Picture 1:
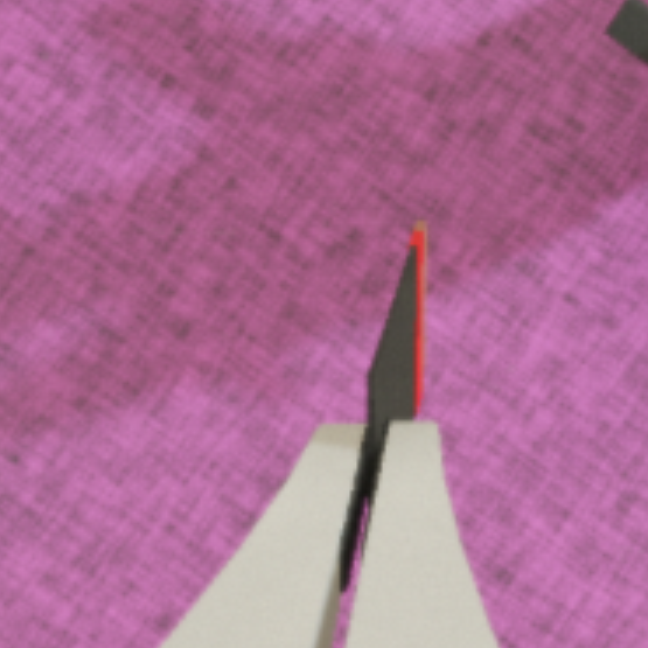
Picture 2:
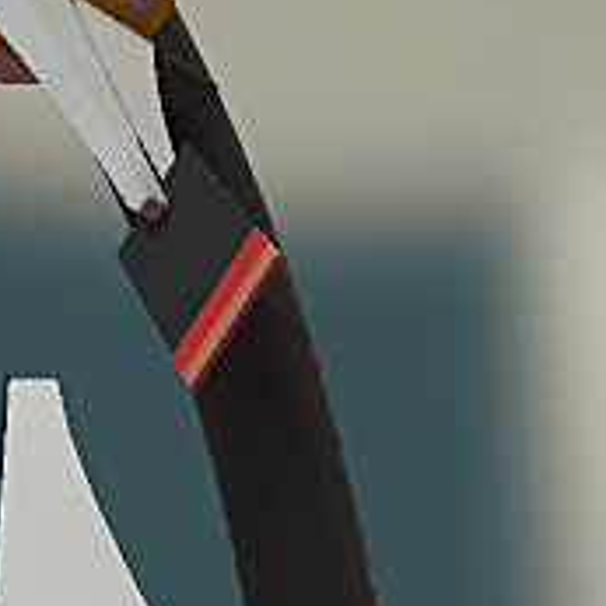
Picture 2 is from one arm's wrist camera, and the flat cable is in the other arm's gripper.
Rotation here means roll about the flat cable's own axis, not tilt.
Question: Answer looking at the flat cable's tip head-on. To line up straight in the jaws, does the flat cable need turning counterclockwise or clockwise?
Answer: Clockwise
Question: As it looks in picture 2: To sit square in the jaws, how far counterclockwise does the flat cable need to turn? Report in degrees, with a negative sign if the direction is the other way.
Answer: -3
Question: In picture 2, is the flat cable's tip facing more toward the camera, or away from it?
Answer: Toward
